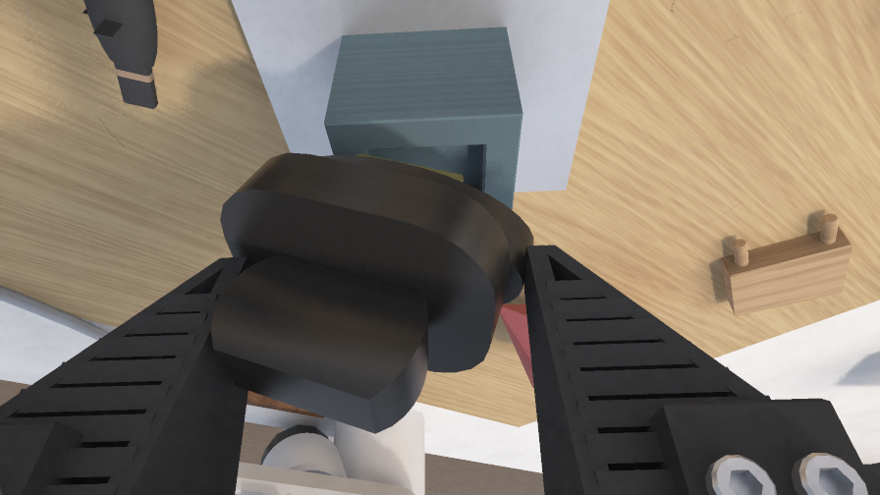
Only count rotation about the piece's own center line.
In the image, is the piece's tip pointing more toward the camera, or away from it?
away
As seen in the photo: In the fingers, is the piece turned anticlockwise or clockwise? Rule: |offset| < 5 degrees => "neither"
neither
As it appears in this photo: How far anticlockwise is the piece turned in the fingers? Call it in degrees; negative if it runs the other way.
-3.7
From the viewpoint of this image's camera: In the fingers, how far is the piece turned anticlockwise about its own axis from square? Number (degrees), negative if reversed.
-3.7
